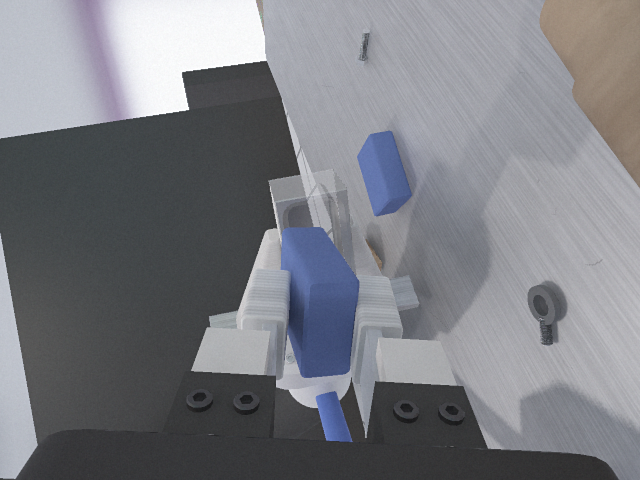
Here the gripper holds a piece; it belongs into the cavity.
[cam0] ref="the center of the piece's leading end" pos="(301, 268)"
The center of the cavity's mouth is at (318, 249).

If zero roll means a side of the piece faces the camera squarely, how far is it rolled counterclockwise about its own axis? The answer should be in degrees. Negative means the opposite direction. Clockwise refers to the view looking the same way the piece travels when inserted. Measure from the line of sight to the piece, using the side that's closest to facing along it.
-25

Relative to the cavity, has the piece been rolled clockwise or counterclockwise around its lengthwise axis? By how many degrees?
Clockwise, 12°

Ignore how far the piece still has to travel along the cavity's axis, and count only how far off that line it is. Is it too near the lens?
No

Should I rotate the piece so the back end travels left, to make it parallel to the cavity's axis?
Yes

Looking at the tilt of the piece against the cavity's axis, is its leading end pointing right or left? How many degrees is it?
Left, 4°

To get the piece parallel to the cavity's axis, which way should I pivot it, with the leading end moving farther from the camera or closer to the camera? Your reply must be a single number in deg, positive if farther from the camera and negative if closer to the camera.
-1

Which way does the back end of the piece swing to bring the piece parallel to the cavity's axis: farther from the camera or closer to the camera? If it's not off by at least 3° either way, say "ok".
ok
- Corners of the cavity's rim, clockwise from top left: (286, 210), (337, 200), (348, 285), (301, 295)
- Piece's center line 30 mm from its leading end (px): (322, 313)
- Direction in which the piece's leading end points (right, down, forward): [-0.24, -0.37, 0.90]
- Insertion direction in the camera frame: [-0.18, -0.41, 0.89]
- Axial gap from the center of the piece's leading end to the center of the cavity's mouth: 5.9 mm
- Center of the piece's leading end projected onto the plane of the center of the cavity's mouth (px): (298, 260)
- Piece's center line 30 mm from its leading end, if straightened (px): (316, 318)
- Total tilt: 4°
